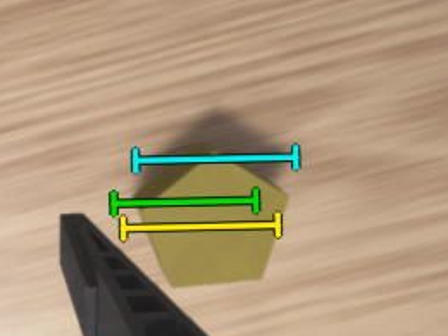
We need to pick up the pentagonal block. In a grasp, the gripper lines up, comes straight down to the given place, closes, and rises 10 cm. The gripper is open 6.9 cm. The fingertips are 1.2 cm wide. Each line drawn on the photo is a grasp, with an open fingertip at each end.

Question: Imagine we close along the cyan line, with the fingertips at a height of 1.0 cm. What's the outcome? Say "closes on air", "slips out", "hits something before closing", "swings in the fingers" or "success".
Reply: slips out
